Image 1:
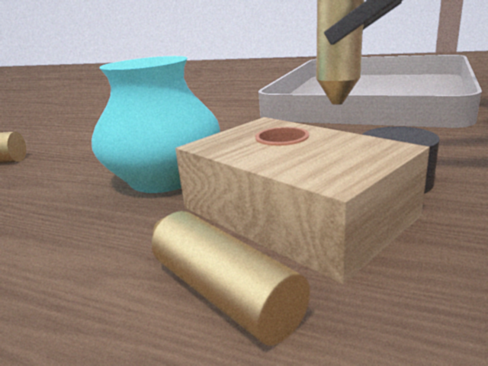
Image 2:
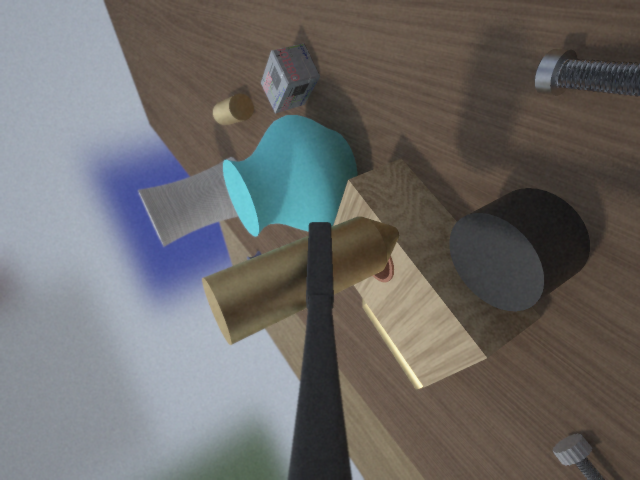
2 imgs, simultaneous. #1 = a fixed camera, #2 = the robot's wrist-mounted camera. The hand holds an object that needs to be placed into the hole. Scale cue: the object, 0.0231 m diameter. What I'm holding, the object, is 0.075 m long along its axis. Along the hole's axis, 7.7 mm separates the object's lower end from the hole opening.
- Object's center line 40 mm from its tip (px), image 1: x=339, y=25
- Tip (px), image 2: x=394, y=232
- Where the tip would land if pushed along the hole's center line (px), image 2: x=408, y=225
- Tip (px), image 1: x=337, y=104
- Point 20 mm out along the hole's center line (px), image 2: x=341, y=274

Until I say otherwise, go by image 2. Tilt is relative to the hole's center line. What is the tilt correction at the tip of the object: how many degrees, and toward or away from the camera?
2.8° toward the camera

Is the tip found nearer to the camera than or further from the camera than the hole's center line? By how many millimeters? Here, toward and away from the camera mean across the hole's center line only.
Nearer, 39.0 mm

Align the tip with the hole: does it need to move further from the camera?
Yes
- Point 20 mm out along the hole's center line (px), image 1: x=280, y=95
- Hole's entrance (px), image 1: x=281, y=134
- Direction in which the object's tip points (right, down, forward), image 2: [0.84, -0.34, 0.42]
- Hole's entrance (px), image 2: x=374, y=258
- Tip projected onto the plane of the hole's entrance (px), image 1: x=336, y=117

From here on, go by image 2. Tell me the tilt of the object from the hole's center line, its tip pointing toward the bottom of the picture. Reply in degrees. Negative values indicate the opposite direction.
2.1
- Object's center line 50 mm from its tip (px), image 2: x=284, y=281
